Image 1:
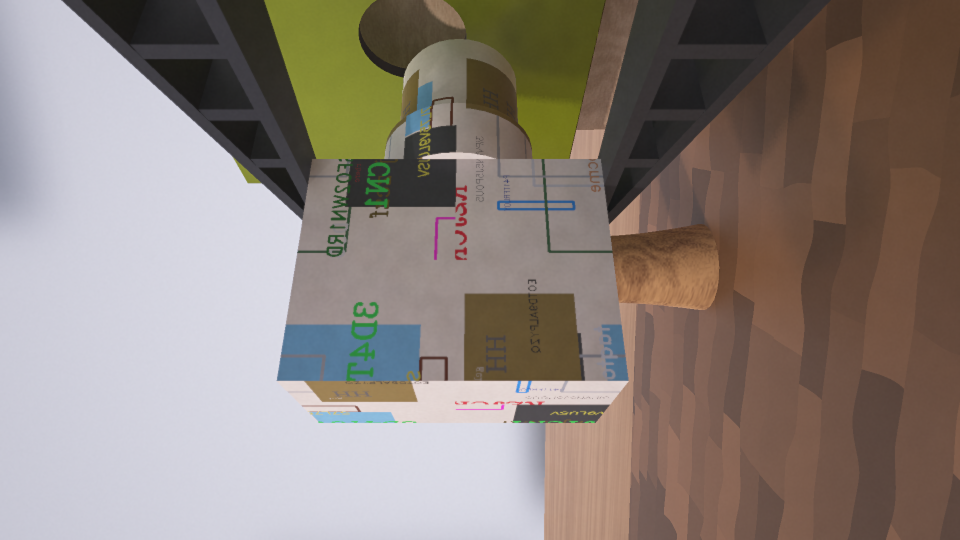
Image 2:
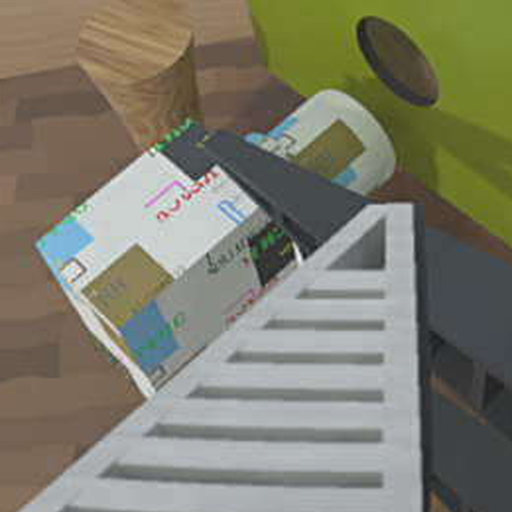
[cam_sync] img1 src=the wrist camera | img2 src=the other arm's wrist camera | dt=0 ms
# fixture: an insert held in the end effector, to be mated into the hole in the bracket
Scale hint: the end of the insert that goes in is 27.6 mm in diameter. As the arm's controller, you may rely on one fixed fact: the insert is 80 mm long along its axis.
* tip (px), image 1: (460, 82)
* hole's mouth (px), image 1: (412, 38)
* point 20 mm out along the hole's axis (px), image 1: (411, 96)
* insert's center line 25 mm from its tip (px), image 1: (458, 163)
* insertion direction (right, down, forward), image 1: [-0.03, -0.89, 0.46]
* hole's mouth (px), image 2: (396, 62)
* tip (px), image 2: (356, 132)
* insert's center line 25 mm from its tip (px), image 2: (285, 194)
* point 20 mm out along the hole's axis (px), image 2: (340, 111)
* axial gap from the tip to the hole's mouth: 16.2 mm
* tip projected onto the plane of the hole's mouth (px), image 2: (400, 93)
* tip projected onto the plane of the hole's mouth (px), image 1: (458, 36)
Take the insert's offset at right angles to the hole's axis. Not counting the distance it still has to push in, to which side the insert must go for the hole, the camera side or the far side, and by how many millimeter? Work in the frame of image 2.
To the camera side, 10.1 mm.
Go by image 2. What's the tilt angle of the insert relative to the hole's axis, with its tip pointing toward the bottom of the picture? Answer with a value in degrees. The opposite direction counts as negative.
+0.9
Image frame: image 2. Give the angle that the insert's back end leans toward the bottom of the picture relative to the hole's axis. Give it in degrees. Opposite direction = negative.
-0.9
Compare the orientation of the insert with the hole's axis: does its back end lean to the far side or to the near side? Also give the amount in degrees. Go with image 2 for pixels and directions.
near side, 1.5 deg
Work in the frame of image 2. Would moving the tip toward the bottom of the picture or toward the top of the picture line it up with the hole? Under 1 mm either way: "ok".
up
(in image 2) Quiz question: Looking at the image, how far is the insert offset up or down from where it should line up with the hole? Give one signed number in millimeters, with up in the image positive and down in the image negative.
-6.4 mm
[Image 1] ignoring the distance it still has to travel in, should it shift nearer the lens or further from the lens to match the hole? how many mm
further from the lens, 1.1 mm
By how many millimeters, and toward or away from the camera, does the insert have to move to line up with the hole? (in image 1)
1.1 mm away from the camera.
